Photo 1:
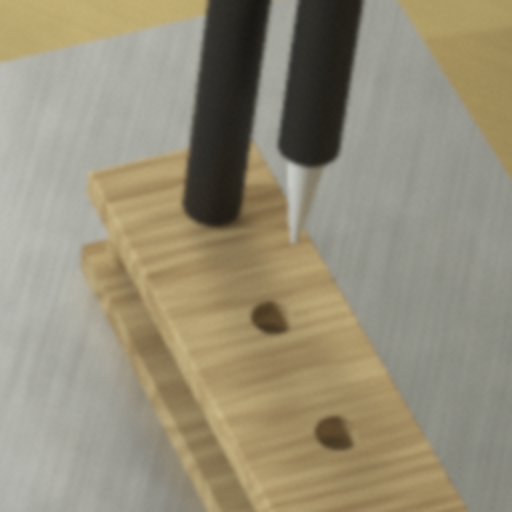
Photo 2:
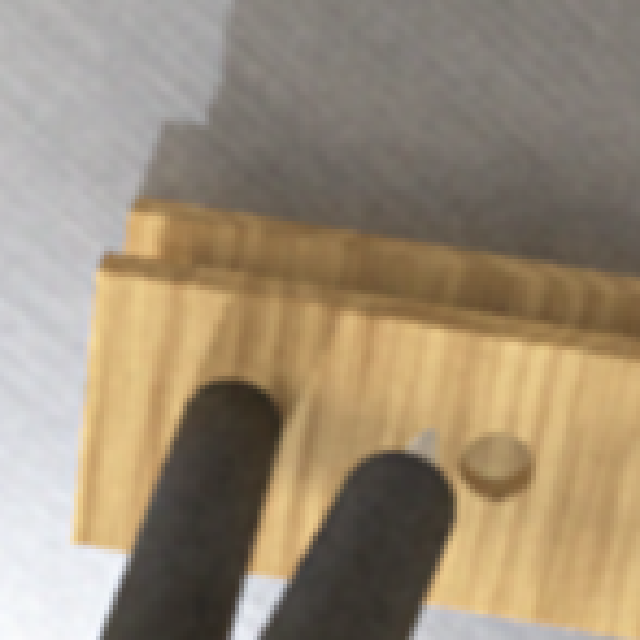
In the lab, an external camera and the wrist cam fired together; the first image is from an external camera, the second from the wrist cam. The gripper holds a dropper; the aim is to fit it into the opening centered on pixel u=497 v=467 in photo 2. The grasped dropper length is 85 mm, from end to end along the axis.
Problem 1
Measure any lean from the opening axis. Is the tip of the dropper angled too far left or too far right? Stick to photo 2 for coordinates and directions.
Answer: Too far right

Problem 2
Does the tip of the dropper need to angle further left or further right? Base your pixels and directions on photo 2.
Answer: Further left

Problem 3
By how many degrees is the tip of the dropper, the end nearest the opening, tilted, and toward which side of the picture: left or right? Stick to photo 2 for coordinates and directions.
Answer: 7° to the right

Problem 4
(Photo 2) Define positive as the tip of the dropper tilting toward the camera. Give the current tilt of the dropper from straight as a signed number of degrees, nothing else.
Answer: -4

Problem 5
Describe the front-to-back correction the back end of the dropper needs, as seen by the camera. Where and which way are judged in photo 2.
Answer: Leaning away from the camera

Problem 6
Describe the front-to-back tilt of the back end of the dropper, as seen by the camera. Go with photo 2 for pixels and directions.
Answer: Leaning toward the camera

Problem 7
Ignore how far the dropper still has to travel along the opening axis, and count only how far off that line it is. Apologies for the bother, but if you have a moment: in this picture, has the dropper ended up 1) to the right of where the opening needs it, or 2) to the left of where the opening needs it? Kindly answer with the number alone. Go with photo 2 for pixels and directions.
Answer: 2

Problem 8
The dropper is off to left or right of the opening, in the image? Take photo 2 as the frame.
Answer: Left

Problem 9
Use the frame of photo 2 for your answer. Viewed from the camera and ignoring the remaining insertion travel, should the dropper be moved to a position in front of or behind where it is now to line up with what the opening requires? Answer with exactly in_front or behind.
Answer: behind
